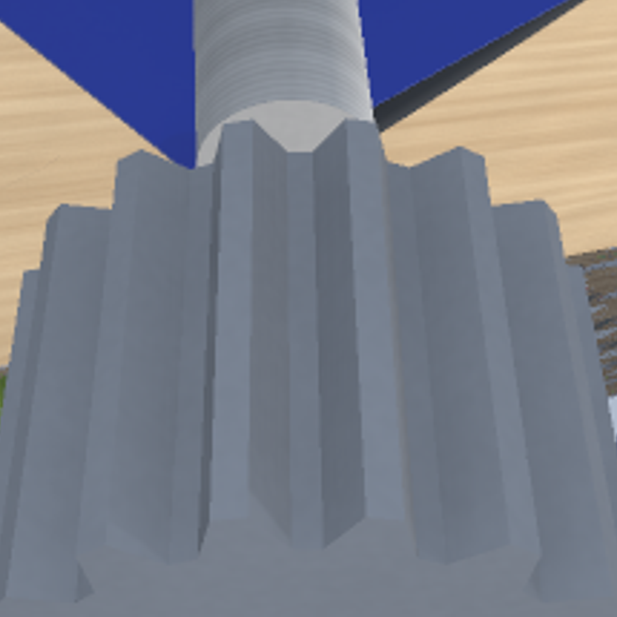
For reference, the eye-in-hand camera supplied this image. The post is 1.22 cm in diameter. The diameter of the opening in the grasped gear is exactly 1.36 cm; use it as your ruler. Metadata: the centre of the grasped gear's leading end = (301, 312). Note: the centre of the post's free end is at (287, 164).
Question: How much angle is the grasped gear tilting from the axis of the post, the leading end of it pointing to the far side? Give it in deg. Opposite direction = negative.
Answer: 0
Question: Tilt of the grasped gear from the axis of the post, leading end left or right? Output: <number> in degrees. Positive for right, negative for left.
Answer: 3
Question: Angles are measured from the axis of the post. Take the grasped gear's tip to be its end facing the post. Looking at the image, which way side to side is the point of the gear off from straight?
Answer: Right
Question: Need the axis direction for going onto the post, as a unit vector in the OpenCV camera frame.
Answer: [-0.04, -0.63, 0.77]
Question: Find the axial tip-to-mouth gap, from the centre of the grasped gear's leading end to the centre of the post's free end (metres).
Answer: 0.012
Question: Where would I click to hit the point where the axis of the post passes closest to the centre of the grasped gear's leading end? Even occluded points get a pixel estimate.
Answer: (299, 312)
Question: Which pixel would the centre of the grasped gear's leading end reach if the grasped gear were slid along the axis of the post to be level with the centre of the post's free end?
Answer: (289, 163)
